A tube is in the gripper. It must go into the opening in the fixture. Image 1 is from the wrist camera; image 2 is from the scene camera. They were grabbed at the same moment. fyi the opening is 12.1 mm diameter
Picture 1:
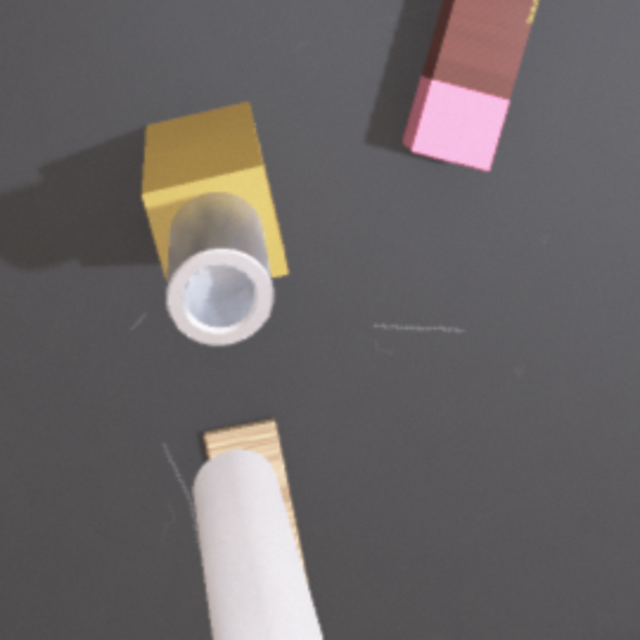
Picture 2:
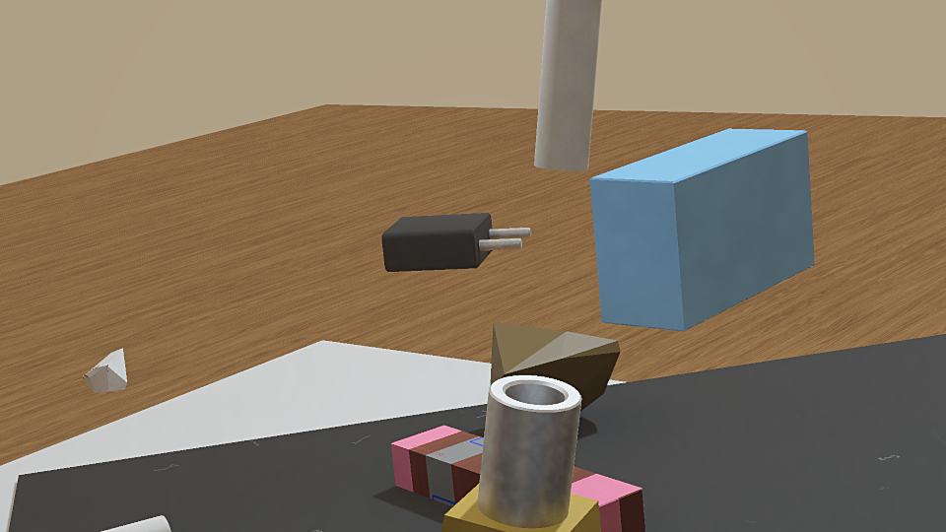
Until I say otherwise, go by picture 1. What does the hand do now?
Swing the tube's rear end 5 degrees to the left and 5 degrees further from the camera, pivoting on its tip. Then guide it straight in.
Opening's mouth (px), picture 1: (220, 299)
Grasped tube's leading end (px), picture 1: (235, 487)
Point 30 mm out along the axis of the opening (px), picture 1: (226, 405)
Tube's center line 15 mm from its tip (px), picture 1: (253, 572)
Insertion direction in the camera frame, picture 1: [-0.08, -0.28, 0.96]
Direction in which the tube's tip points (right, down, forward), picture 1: [-0.16, -0.19, 0.97]
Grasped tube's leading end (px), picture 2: (561, 167)
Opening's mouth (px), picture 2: (535, 392)
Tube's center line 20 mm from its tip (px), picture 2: (569, 63)
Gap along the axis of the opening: 46.9 mm
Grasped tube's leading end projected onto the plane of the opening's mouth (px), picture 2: (536, 391)
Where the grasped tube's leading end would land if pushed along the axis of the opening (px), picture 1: (223, 298)
